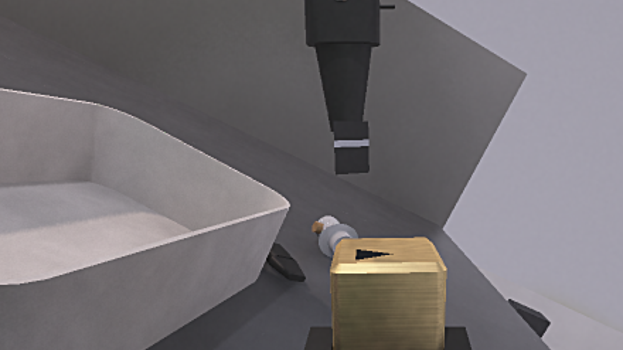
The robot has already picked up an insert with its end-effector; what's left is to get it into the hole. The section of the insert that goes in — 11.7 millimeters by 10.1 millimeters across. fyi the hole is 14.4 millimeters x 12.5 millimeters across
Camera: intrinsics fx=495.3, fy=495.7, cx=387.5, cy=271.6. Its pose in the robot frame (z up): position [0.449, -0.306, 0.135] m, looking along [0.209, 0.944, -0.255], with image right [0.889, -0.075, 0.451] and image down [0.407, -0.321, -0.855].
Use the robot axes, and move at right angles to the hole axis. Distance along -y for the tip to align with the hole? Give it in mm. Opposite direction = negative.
-1.5
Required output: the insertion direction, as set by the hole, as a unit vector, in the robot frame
[0.45, -0.04, -0.89]
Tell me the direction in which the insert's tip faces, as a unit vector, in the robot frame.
[0.46, -0.04, -0.89]
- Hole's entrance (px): [368, 254]
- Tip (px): [347, 172]
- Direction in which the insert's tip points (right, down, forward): [0.01, 0.96, 0.29]
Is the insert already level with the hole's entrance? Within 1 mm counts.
No
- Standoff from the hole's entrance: 26.5 mm
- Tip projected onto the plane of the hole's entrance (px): [349, 255]
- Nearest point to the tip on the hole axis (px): [367, 172]
